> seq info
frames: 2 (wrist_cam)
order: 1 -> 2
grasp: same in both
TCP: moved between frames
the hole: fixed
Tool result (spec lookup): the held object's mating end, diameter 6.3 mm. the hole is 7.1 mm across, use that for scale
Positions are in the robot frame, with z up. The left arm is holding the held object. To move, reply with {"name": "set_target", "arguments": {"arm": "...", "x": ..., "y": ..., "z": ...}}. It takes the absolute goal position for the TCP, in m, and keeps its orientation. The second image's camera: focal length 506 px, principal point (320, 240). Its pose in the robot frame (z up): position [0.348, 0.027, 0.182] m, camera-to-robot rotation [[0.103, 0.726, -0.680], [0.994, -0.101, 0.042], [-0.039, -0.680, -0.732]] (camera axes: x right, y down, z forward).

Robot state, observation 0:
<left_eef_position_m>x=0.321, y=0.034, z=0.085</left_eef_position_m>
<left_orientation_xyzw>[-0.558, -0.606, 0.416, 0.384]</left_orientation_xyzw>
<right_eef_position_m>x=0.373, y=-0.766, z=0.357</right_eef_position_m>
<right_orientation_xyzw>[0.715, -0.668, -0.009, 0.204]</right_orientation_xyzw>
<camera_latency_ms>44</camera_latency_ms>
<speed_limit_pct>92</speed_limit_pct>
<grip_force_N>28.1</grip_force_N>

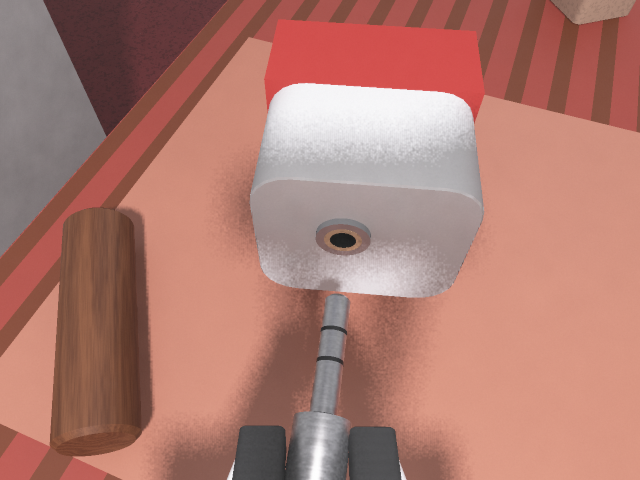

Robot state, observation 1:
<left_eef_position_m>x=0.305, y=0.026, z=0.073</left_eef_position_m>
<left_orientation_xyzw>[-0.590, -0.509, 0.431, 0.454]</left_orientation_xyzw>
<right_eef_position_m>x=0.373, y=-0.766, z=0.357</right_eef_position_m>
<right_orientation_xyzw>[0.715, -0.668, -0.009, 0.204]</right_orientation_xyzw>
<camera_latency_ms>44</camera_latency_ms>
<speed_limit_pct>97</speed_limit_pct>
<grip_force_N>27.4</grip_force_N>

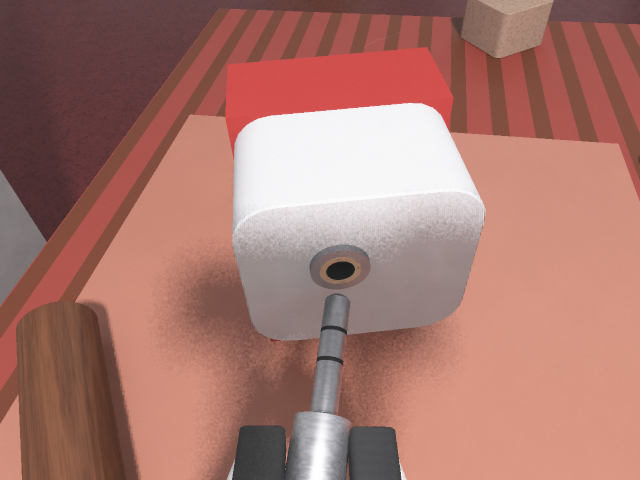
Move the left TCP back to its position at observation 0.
{"name": "set_target", "arguments": {"arm": "left", "x": 0.321, "y": 0.034, "z": 0.085}}
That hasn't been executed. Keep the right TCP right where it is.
{"name": "set_target", "arguments": {"arm": "right", "x": 0.373, "y": -0.766, "z": 0.357}}
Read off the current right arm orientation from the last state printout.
[0.715, -0.668, -0.009, 0.204]
